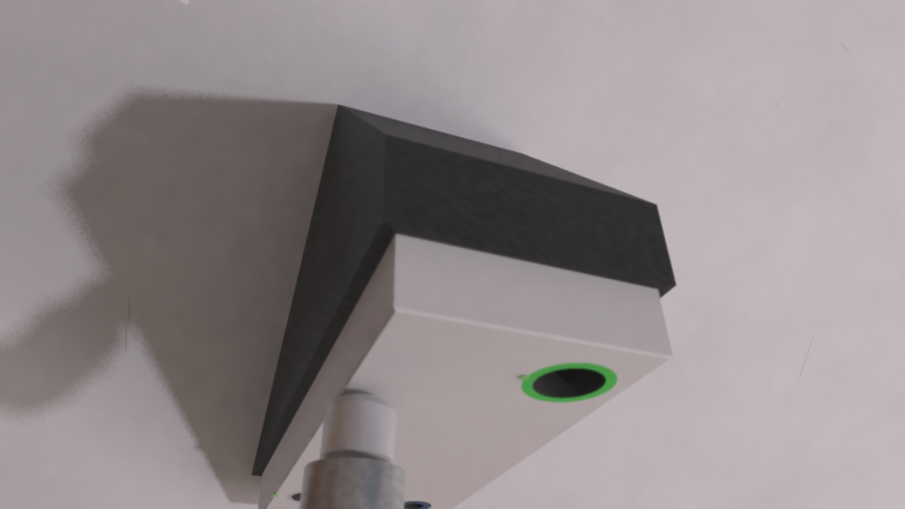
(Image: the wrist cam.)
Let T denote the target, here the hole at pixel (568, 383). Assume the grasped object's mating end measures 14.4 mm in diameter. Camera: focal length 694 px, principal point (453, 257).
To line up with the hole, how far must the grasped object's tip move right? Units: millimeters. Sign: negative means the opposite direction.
42.2
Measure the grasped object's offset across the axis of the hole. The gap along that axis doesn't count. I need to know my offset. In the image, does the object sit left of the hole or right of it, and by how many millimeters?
Left of it, 42.2 mm
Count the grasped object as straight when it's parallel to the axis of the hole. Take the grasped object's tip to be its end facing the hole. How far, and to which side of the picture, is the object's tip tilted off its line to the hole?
3° to the right
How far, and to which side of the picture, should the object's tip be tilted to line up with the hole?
3° to the left
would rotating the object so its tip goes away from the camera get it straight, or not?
yes
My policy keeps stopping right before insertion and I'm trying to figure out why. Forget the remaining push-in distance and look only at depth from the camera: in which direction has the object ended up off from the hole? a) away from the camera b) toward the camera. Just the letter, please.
a
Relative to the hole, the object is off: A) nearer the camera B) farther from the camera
B
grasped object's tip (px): (362, 402)
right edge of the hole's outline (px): (605, 382)
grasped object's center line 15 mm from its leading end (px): (354, 476)
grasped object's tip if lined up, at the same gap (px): (569, 390)
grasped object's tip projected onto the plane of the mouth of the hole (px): (362, 395)
